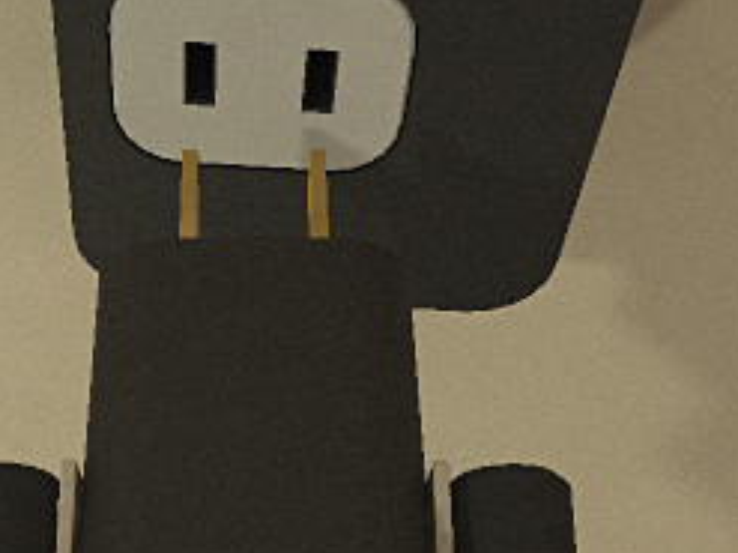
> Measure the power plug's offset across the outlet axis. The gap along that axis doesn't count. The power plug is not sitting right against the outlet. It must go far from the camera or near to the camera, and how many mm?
Near to the camera, by 1.7 mm.

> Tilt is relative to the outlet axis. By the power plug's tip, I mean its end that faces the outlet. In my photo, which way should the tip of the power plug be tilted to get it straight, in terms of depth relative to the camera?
Away from the camera

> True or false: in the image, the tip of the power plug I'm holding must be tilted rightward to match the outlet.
True

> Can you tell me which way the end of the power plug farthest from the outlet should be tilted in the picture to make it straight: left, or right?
Left

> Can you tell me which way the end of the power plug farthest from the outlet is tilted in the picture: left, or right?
Right
